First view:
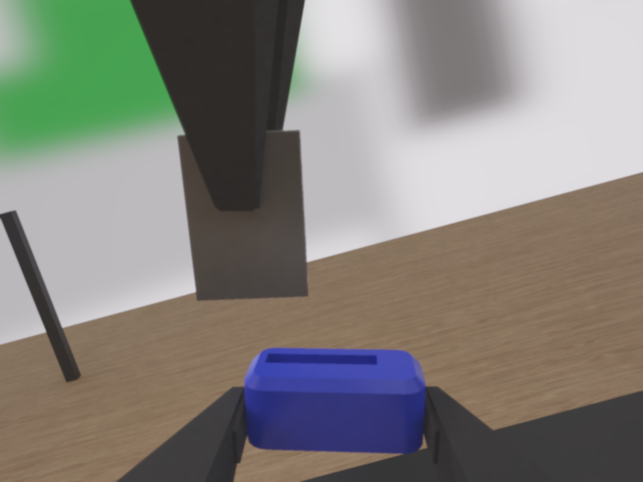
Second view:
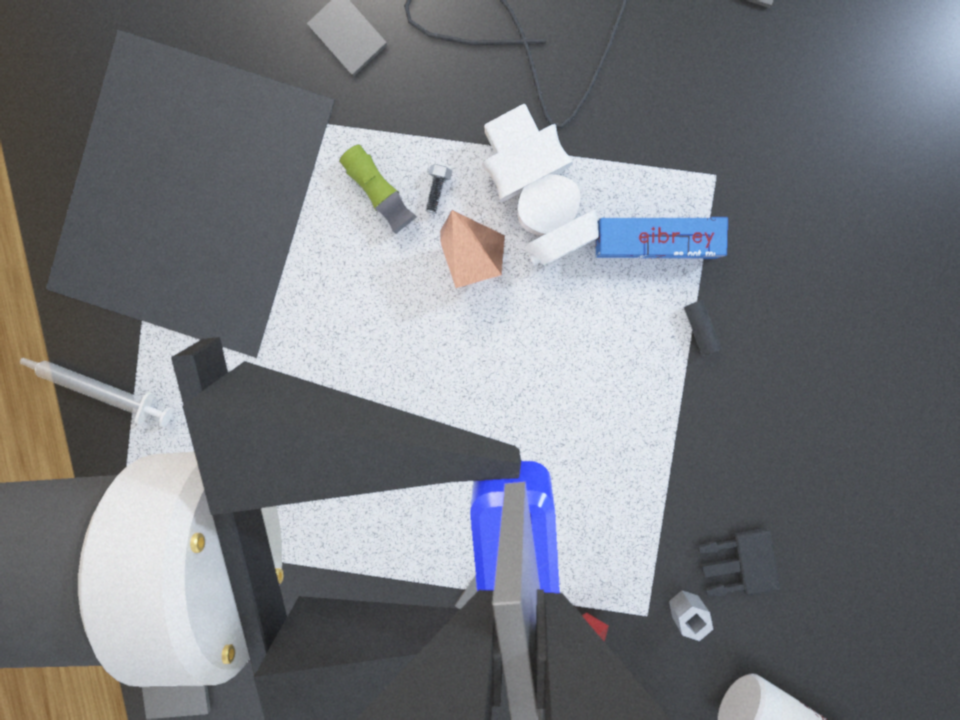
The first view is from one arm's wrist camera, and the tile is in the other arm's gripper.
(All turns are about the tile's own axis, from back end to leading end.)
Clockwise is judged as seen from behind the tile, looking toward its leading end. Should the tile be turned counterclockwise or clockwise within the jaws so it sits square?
Clockwise

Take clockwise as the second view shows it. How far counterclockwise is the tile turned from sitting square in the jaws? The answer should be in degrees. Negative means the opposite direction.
8.3

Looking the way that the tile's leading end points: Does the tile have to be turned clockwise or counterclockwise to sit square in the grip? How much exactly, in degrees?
8.3 degrees clockwise
